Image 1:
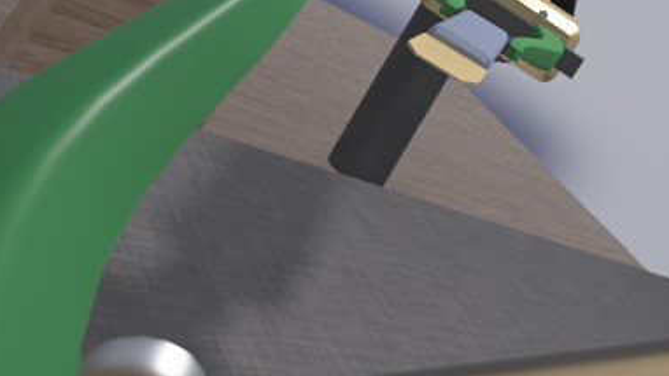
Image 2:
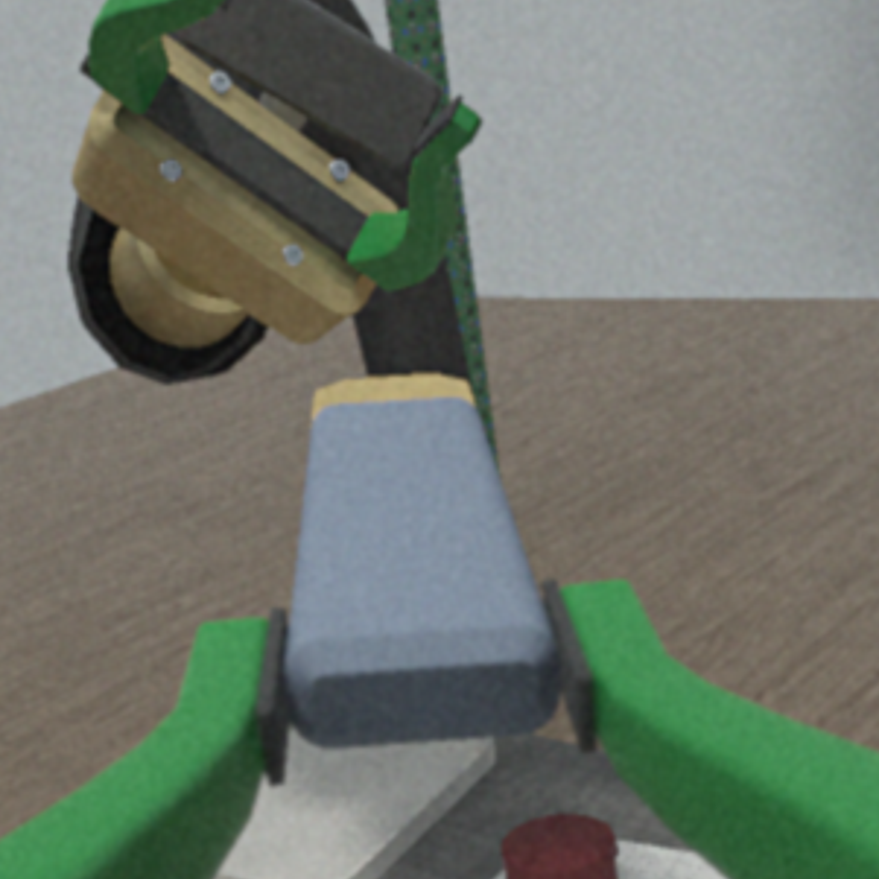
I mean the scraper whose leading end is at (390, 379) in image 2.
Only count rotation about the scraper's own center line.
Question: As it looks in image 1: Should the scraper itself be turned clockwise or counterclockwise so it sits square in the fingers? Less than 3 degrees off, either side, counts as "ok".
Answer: ok
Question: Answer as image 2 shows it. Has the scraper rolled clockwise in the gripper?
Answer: Yes
